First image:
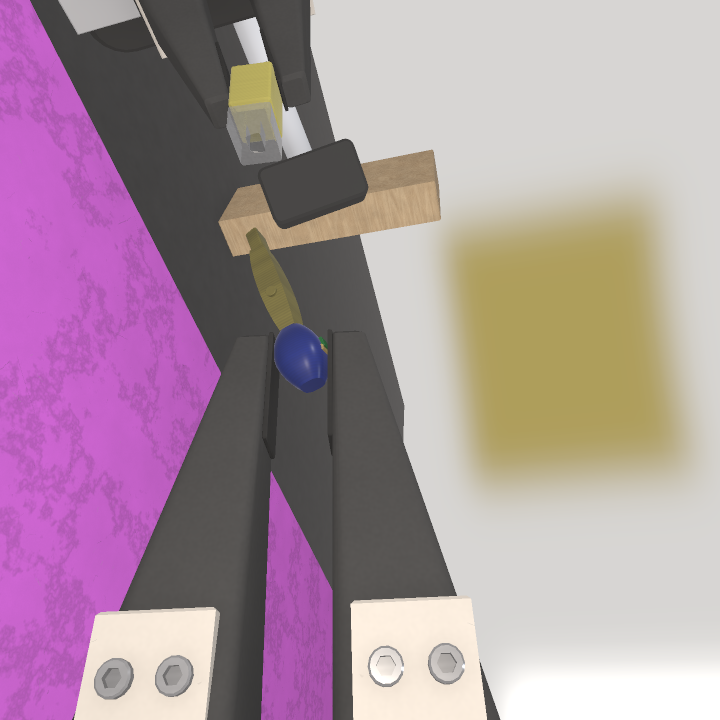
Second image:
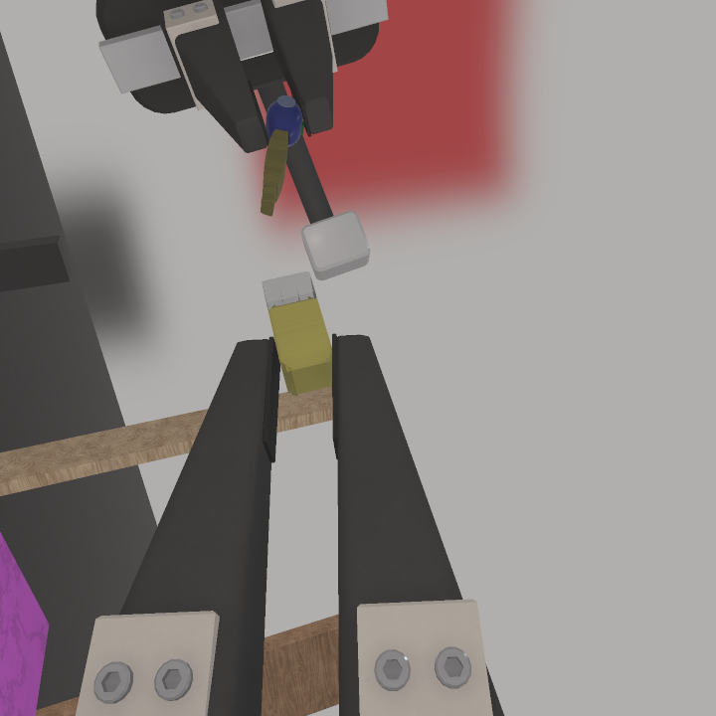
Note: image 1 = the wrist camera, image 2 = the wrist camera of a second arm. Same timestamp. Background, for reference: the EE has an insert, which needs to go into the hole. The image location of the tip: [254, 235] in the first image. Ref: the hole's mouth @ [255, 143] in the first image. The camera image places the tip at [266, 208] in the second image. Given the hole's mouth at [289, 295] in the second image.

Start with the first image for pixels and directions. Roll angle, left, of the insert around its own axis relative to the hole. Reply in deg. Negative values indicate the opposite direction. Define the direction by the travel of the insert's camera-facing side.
12

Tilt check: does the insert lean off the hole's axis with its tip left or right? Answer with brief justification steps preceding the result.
Tip at [254, 235]
30 mm back along its center line: [294, 336]
If it were straight, that would be at [250, 346]
The difference has a component of 43.1 px right
At about 4.74 px/mm, that's 43.1 / 4.74 = 9.1 mm
Its back end leans asin(9.1 / 30) = 18° that way, so its tip points left
Answer: left

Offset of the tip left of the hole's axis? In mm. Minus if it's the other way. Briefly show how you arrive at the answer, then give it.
Tip at [254, 235], hole at [255, 143]
Gap along the axis ≈ 27.5 mm
Pushed straight in, it lands at [258, 153]
Its miss has a component of 3.5 px right
Scale that way ≈ 3.97 px/mm
Offset = 3.5 / 3.97 = 0.9 mm
Answer: -0.9

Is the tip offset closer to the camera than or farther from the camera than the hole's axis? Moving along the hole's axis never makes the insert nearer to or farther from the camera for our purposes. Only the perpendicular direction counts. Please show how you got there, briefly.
Tip at [254, 235], hole at [255, 143]
Gap along the axis ≈ 27.5 mm
Pushed straight in, it lands at [258, 153]
Its miss has a component of 9.2 px farther from the camera
Scale that way ≈ 3.02 px/mm
Offset = 9.2 / 3.02 = 3.0 mm
Answer: farther

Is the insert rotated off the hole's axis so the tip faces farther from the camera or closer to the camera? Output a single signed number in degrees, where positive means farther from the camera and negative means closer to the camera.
5
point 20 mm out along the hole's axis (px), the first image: [252, 202]
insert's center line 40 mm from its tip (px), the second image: [286, 113]
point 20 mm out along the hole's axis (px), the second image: [274, 237]
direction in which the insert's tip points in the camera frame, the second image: [-0.05, 0.83, -0.55]
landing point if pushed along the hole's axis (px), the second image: [287, 286]
